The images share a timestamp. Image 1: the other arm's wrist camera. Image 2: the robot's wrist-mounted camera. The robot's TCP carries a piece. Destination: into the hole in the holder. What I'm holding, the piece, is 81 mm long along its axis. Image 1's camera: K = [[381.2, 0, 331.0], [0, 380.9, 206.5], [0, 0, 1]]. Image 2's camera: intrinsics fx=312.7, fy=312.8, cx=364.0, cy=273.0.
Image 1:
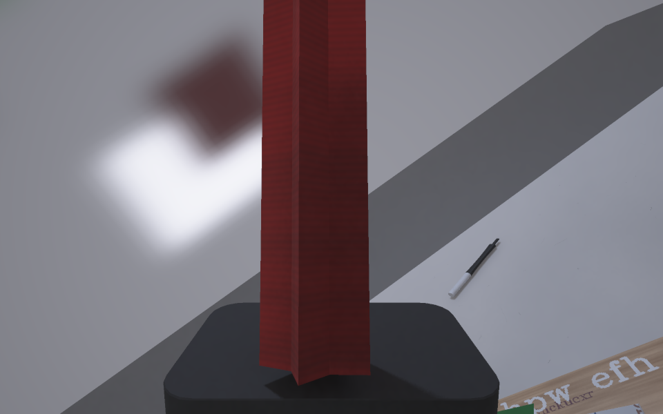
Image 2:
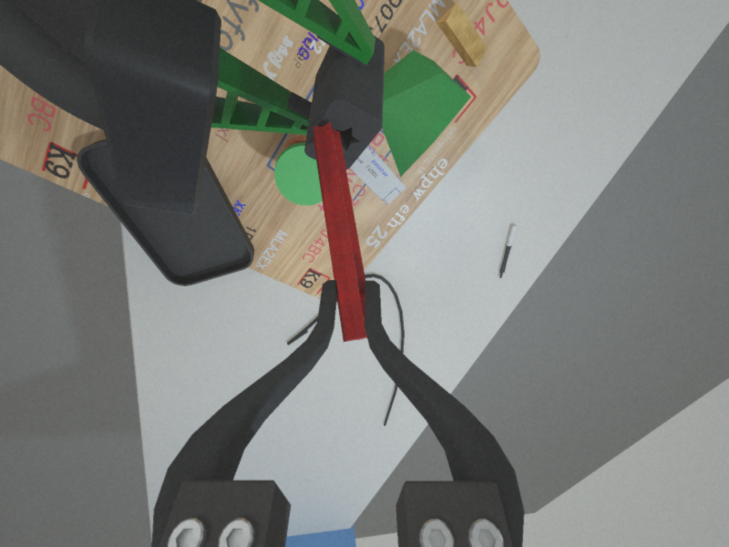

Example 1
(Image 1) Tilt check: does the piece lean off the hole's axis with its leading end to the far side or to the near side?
near side
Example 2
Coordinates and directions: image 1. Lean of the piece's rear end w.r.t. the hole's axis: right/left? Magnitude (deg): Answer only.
0 degrees
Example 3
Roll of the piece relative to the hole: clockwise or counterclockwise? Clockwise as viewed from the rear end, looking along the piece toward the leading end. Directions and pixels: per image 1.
counterclockwise
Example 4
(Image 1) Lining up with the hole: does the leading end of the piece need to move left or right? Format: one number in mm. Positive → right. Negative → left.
0.3
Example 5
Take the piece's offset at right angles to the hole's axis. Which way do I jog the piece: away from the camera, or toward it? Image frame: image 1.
away
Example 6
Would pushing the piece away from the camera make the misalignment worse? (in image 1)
No
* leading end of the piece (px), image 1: [318, 364]
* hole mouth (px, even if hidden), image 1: [320, 336]
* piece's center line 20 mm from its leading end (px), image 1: [317, 165]
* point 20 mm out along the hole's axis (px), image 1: [320, 171]
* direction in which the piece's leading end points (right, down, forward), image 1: [0.00, 1.00, -0.08]
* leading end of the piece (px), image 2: [325, 132]
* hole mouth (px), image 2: [344, 138]
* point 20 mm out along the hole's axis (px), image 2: [340, 178]
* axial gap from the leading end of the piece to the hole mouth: 1.5 mm
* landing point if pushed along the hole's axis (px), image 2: [325, 129]
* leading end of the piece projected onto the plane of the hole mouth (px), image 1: [318, 377]
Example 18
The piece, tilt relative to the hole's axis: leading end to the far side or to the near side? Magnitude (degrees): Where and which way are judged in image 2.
5 degrees to the near side
